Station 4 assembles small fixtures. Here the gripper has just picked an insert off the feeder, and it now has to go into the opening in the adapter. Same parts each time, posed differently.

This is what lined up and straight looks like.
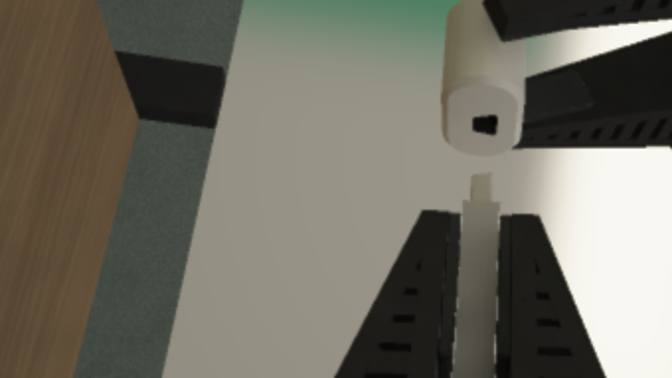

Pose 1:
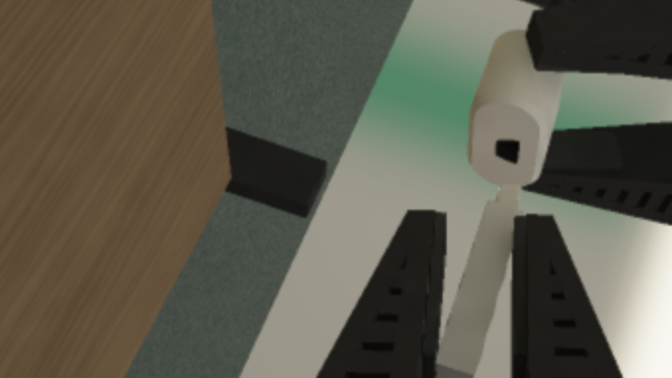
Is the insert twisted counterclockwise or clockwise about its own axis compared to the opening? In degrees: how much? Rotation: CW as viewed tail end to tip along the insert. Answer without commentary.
8° clockwise
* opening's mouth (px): [507, 150]
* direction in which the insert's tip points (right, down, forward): [0.20, -0.70, 0.69]

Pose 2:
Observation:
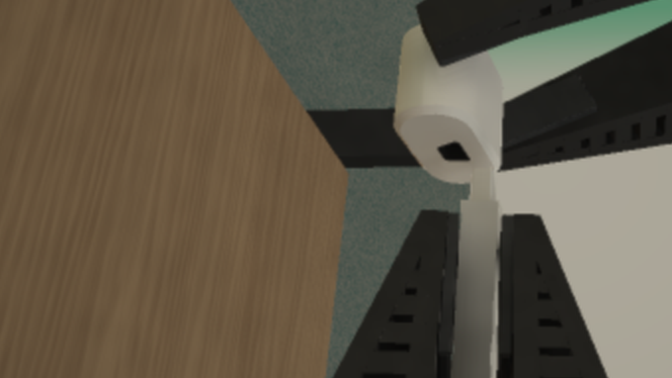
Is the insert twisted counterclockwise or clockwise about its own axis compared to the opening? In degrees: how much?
11° clockwise
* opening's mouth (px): [452, 152]
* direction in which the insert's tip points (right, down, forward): [0.03, -0.96, 0.28]

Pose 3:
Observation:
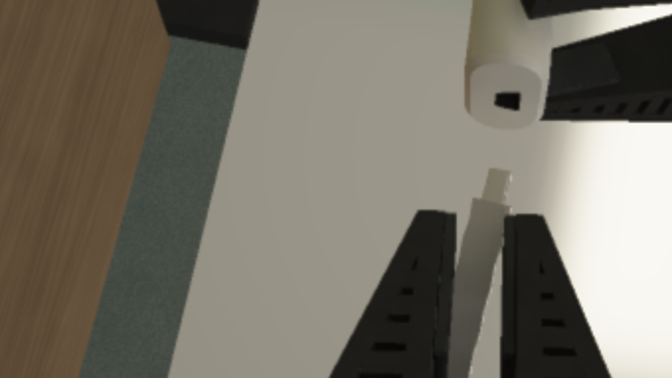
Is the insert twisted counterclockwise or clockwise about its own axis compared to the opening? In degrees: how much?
0°
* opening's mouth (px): [507, 100]
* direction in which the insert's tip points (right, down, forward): [0.23, -0.95, 0.23]

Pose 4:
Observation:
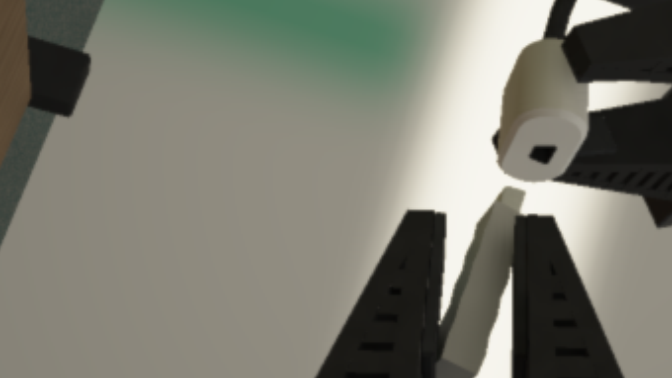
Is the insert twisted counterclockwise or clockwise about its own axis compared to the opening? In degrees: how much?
10° clockwise
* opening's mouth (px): [542, 153]
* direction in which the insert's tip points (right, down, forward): [0.20, -0.67, 0.72]

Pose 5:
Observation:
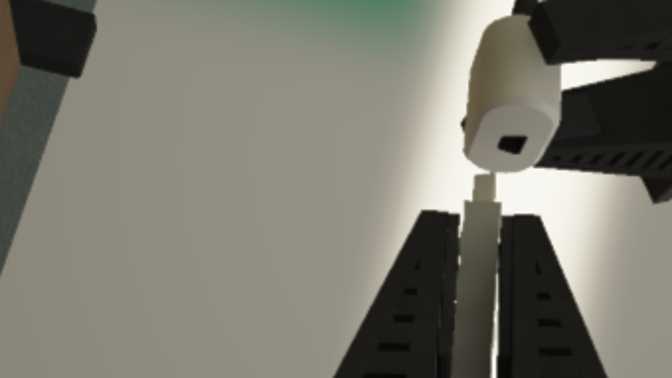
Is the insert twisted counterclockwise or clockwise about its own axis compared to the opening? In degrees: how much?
13° counterclockwise
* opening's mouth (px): [511, 144]
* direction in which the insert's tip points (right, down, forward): [0.03, -0.87, 0.49]

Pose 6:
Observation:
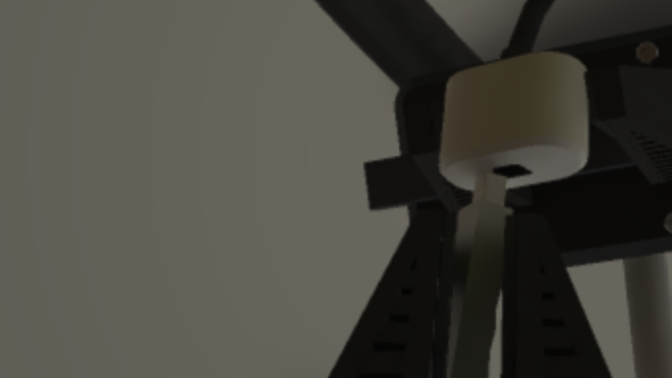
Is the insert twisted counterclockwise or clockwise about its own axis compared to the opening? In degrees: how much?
32° counterclockwise
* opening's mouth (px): [510, 171]
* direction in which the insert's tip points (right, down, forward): [0.11, -0.87, 0.47]

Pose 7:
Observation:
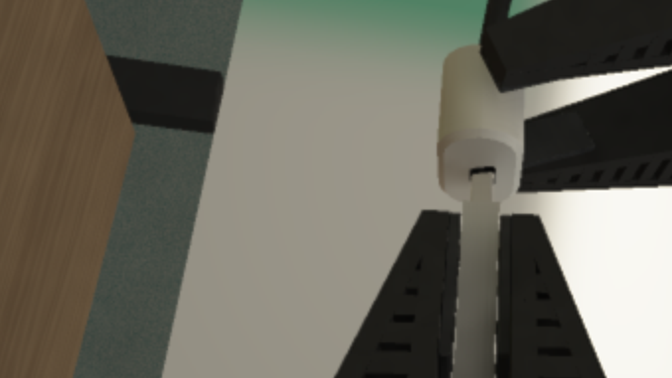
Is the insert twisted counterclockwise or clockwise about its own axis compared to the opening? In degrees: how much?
0°
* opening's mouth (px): [482, 175]
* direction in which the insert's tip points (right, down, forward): [0.00, -0.87, 0.49]
